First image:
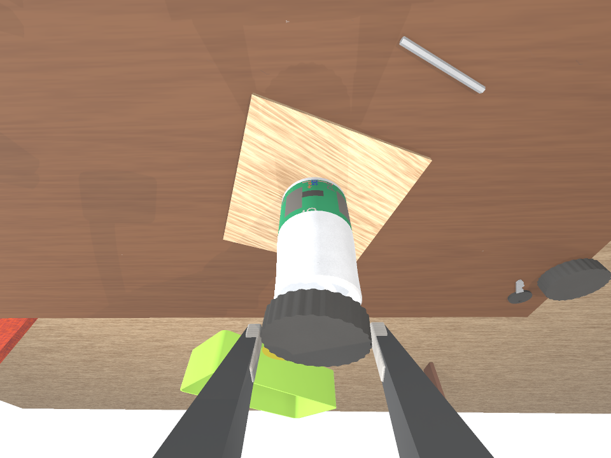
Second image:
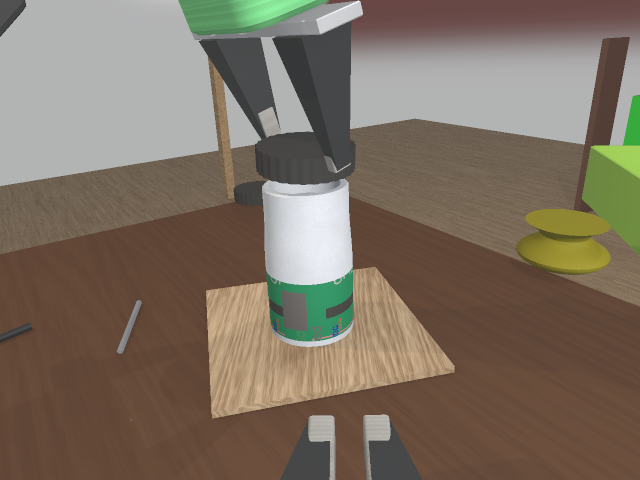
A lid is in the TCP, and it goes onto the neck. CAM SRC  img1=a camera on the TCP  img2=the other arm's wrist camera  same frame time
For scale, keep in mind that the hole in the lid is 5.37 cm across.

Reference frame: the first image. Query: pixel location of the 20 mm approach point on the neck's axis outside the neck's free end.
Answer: [319, 336]

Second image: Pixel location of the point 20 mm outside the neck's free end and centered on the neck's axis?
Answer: [303, 150]

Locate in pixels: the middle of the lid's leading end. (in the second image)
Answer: [305, 167]

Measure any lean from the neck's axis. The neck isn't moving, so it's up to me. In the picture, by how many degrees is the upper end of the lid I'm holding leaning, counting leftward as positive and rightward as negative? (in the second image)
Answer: -2°

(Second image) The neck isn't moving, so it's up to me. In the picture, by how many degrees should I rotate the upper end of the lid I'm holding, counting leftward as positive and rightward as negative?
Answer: 2°

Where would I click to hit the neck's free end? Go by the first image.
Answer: [317, 303]

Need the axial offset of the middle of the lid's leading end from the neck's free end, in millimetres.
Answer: 9.9 mm

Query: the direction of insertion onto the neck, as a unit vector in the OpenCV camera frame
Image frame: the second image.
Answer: [0.04, 0.92, 0.38]

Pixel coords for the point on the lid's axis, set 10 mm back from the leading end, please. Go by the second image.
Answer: [305, 151]

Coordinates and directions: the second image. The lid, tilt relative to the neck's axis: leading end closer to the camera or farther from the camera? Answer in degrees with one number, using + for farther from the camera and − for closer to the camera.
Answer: 4

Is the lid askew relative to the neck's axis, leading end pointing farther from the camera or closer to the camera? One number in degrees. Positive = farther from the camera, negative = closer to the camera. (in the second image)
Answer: 4

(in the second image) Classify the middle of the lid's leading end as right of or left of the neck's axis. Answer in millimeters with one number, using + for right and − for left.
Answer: 0.8

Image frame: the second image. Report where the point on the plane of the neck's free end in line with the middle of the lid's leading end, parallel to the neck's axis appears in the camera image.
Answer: [306, 183]

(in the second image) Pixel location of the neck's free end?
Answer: [305, 183]

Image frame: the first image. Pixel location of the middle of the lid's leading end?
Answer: [316, 319]

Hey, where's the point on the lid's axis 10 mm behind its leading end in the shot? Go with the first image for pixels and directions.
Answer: [315, 336]

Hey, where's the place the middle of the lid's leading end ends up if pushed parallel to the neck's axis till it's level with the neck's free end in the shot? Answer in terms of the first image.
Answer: [315, 304]

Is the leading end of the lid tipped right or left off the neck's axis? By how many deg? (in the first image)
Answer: Right, 5°

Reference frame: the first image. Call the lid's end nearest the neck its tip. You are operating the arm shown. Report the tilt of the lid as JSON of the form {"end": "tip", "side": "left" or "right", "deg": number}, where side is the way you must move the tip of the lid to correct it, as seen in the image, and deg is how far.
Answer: {"end": "tip", "side": "left", "deg": 5}
